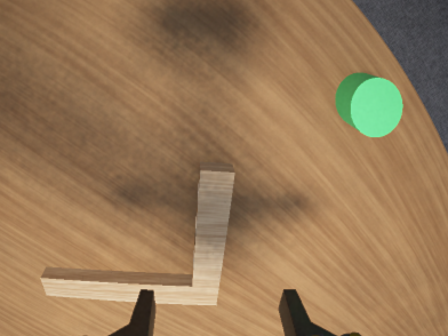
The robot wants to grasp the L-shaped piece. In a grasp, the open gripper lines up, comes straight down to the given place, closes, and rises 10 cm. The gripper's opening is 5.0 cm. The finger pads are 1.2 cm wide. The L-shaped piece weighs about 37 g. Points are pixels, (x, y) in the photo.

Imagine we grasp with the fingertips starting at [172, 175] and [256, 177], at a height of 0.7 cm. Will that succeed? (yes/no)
yes
